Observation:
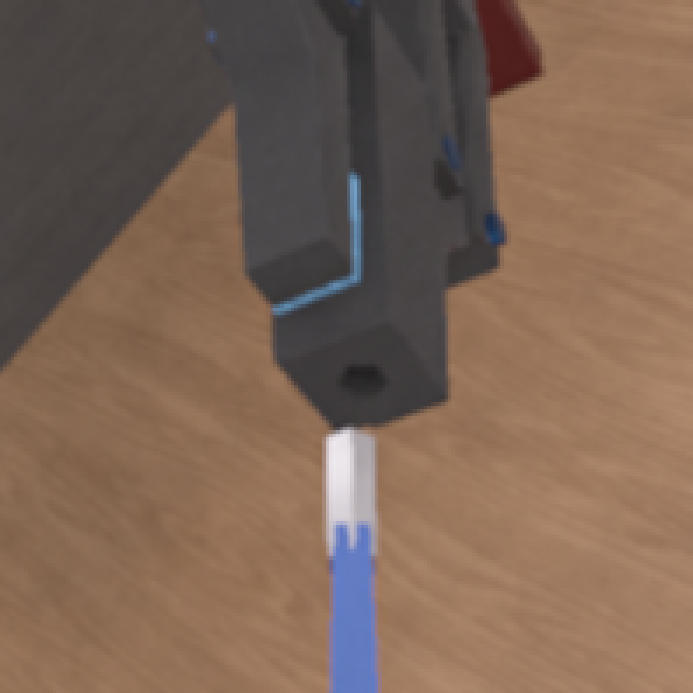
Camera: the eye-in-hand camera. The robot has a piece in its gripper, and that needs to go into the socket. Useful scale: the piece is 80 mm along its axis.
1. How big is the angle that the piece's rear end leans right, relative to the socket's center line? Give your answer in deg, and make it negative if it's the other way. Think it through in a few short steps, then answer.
Leading end at (350, 445)
20 mm back along its center line: (352, 613)
If it were straight, that would be at (357, 616)
The difference has a component of 5.0 px left
At about 10.28 px/mm, that's 5.0 / 10.28 = 0.5 mm
Its rear end leans asin(0.5 / 20) = 1° that way, so its leading end points right
So: -1
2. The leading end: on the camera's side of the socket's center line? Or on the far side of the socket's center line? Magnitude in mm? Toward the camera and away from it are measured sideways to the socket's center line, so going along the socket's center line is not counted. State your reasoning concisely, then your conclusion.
Leading end at (350, 445), socket at (361, 381)
Gap along the axis ≈ 25.5 mm
Pushed straight in, it lands at (342, 245)
Its miss has a component of 137.2 px towards the camera
Scale that way ≈ 6.32 px/mm
Offset = 137.2 / 6.32 = 21.7 mm
So: Camera's side, 21.7 mm
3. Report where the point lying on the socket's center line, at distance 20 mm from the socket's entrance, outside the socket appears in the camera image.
(368, 527)
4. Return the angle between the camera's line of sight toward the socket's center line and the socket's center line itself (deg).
51°
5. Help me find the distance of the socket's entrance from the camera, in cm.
22.9 cm
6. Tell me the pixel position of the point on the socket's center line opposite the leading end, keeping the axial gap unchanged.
(370, 568)
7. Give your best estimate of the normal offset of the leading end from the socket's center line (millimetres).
21.7 mm
